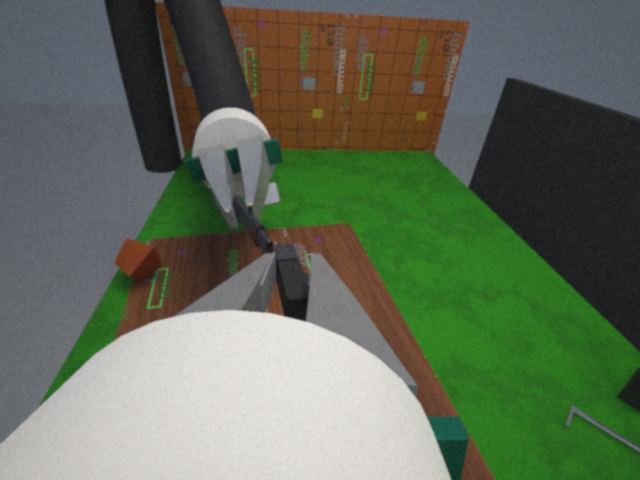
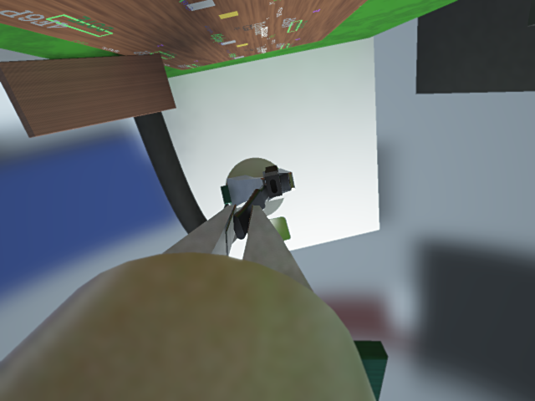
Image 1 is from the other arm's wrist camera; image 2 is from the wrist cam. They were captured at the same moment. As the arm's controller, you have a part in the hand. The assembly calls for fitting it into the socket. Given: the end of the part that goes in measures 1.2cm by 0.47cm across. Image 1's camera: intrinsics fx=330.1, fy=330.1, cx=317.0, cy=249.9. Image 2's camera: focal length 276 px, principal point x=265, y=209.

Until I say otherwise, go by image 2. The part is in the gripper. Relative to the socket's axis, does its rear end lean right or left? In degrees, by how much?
left, 16°

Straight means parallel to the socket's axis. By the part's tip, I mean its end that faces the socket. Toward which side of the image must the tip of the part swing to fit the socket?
Left

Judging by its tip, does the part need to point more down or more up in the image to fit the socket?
down

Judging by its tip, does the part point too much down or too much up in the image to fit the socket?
up

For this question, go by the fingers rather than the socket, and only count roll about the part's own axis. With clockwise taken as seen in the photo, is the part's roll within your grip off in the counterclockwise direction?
Yes

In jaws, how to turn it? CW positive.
+18°
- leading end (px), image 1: x=269, y=249
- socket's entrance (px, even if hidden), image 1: x=283, y=257
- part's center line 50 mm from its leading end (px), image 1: x=241, y=212
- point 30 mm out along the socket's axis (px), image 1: x=276, y=233
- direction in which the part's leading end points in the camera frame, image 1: [0.51, 0.54, -0.67]
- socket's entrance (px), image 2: x=273, y=186
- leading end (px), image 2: x=265, y=191
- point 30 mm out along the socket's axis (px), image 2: x=274, y=196
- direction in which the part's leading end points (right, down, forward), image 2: [0.29, -0.44, 0.85]
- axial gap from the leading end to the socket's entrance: 10.3 mm
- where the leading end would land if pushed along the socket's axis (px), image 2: x=265, y=188
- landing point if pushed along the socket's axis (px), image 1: x=271, y=258
